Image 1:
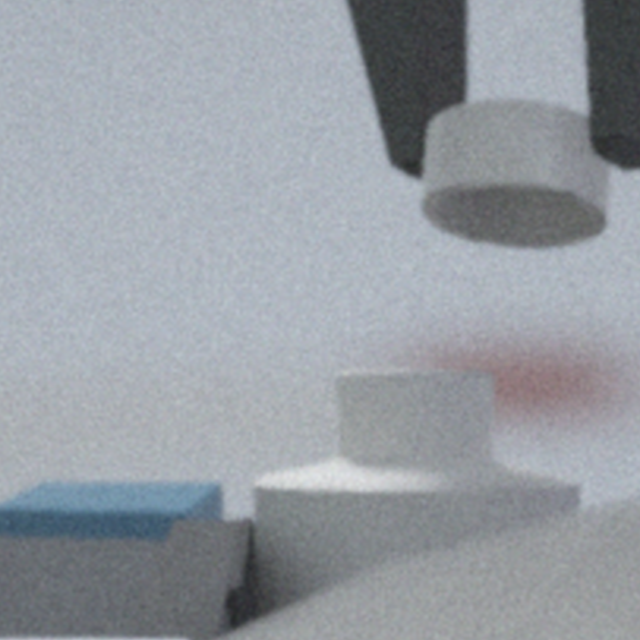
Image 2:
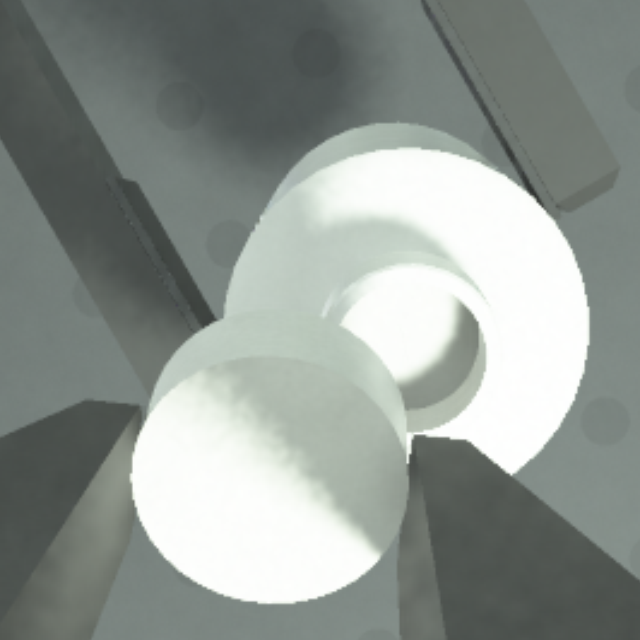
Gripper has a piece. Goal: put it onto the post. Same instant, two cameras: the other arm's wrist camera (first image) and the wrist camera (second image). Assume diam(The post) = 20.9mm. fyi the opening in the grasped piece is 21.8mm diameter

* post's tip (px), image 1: (415, 372)
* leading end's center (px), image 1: (514, 218)
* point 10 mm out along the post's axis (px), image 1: (414, 299)
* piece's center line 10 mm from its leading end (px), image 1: (518, 150)
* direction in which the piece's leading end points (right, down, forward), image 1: [-0.10, 0.99, -0.09]
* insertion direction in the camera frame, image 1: [0.01, 1.00, 0.08]
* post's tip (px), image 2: (409, 358)
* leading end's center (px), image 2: (277, 428)
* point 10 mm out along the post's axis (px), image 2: (413, 377)
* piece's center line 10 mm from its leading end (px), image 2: (271, 475)
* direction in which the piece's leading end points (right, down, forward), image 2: [0.04, -0.40, 0.92]
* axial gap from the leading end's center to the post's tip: 20.5 mm
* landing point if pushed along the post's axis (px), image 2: (287, 381)
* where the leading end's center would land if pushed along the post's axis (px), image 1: (516, 371)
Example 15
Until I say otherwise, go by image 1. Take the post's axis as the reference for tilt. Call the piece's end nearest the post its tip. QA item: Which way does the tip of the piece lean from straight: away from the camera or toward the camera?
The tip leans 10.2° toward the camera.
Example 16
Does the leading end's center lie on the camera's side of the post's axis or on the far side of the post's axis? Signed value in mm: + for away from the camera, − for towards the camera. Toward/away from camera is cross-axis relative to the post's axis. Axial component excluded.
-2.7
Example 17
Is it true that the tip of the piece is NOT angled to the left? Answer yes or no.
no
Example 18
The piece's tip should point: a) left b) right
b
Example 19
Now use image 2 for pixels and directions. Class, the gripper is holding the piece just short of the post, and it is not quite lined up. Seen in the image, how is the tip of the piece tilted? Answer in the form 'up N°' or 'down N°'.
up 11.4°
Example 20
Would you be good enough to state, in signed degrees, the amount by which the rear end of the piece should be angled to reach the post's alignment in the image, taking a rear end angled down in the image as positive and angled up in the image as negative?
-11.4°
